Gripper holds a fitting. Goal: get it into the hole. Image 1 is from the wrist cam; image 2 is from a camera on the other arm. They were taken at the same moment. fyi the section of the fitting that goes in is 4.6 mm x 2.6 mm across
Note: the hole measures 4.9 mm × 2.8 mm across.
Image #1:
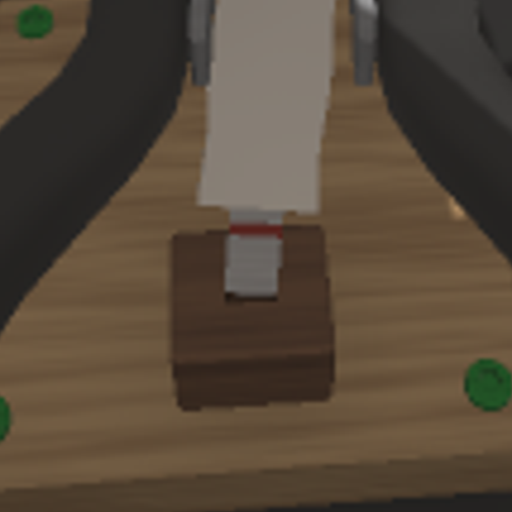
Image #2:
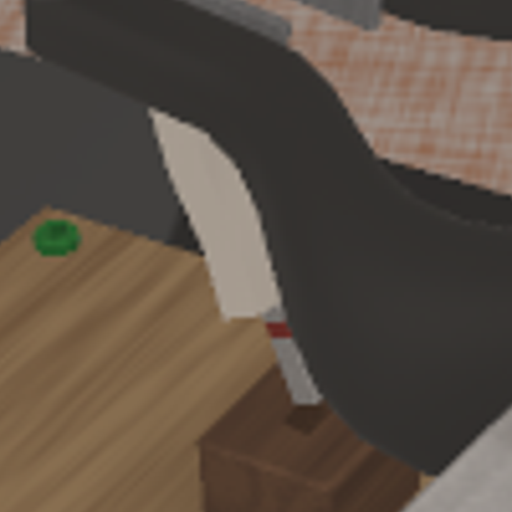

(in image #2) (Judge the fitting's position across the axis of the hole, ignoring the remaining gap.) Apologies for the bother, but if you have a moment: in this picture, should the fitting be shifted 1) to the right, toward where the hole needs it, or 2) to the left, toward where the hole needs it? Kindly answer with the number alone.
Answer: 2

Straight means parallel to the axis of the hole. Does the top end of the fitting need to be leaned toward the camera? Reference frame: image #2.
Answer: Yes

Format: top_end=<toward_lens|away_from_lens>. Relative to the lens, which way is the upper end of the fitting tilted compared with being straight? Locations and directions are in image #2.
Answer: top_end=away_from_lens

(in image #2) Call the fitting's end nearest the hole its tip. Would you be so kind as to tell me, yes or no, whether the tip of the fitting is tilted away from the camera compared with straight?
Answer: No

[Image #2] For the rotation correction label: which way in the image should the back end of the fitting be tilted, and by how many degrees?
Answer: Right, 17°
